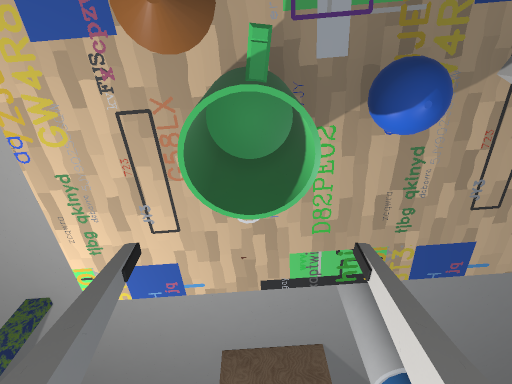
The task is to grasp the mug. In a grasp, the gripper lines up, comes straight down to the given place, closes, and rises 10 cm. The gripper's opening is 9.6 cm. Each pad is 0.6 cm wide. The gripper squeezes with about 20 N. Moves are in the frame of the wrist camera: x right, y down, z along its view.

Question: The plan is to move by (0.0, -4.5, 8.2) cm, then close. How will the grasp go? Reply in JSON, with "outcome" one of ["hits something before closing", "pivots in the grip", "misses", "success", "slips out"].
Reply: {"outcome": "success"}
